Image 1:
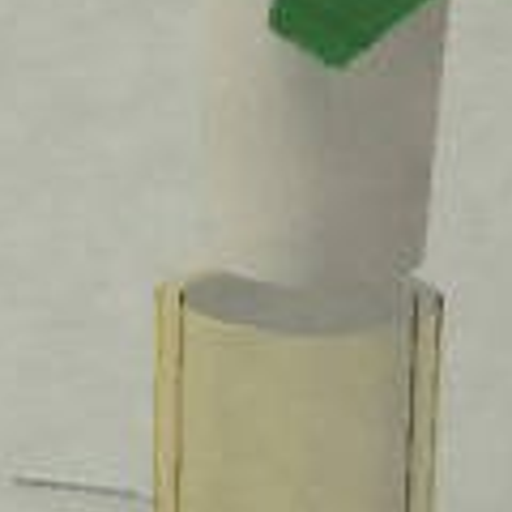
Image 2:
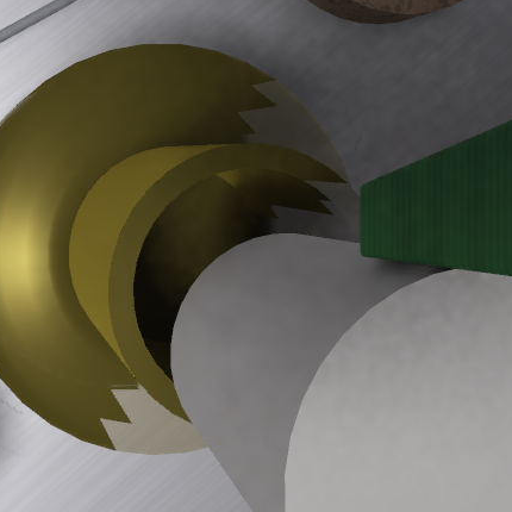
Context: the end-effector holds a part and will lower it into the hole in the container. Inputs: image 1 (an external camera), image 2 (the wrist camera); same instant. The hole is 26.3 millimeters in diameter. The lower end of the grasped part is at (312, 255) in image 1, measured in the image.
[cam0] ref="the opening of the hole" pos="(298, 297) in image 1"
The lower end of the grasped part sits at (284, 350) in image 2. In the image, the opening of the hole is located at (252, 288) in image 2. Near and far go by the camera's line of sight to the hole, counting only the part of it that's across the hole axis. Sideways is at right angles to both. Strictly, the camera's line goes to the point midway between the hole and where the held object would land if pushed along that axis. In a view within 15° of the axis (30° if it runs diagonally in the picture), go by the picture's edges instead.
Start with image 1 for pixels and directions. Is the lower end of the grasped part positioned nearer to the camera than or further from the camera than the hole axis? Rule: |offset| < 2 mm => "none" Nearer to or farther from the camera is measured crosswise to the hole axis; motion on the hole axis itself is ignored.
nearer
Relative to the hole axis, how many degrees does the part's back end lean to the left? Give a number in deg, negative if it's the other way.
-1
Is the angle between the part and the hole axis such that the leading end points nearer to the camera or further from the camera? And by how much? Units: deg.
further, 1 degree
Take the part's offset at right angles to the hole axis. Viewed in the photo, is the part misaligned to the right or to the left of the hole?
Right
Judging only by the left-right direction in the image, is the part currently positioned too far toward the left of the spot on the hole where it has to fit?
No
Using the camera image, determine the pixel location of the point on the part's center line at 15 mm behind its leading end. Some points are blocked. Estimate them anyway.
(318, 121)
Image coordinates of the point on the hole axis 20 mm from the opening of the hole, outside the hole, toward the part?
(303, 121)
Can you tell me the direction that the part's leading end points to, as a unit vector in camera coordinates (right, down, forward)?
[0.02, 0.94, 0.35]
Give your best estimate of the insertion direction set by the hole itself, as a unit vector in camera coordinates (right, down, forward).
[0.03, 0.94, 0.33]
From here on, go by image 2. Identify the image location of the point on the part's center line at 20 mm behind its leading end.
(373, 405)
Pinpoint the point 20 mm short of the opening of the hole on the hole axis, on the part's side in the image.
(323, 321)
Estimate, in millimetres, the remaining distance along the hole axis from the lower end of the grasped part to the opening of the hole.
6.4 mm
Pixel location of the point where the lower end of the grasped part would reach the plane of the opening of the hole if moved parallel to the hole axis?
(264, 338)
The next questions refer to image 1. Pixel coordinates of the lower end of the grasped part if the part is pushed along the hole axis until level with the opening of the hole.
(310, 310)
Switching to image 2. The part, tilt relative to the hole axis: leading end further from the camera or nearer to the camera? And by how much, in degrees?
nearer, 1 degree
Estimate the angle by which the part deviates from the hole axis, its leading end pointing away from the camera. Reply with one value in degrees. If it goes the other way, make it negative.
-1
